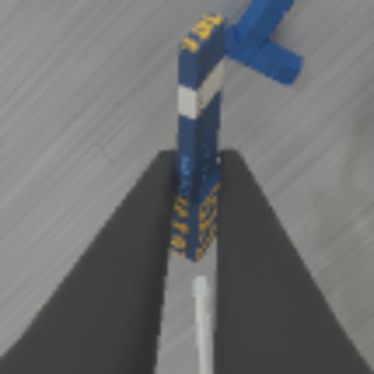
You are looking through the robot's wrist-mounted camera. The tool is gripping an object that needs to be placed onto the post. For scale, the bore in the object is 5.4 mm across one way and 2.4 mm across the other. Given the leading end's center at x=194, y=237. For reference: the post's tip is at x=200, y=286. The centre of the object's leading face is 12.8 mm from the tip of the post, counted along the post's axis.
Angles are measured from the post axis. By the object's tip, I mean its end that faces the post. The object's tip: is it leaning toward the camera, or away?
away

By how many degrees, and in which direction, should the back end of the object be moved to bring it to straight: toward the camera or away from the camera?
10°, away from the camera

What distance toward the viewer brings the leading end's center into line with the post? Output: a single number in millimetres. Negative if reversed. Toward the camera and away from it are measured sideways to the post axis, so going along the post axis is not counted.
-1.2

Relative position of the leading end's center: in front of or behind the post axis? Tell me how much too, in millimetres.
1.2 mm in front

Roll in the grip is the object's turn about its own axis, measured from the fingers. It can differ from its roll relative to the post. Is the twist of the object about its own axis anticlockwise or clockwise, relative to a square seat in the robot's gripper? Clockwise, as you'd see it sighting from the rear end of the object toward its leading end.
clockwise

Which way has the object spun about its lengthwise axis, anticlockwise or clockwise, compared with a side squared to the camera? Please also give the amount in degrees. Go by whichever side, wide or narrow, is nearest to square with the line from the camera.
26 degrees clockwise

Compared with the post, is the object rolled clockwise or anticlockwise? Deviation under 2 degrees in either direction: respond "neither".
clockwise

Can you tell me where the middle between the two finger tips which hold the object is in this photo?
x=199, y=159

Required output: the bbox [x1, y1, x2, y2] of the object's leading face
[163, 210, 224, 264]

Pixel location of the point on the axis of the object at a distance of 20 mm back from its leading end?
x=197, y=155

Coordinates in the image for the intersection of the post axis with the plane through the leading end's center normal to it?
x=197, y=232
